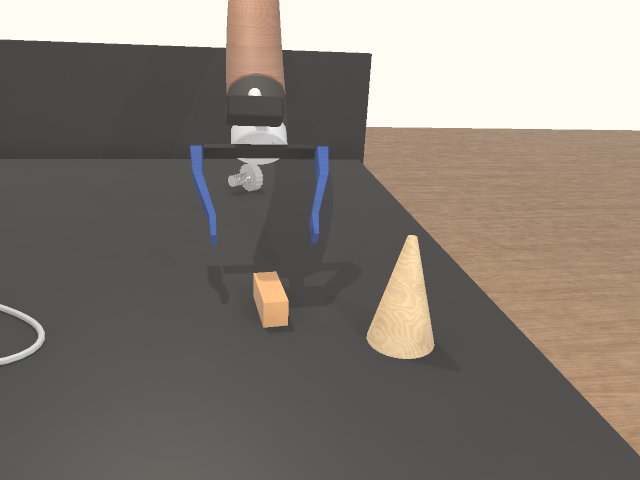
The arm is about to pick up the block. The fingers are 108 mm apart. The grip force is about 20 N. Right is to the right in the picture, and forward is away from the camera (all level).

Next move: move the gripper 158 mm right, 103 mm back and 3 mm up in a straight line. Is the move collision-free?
Yes.
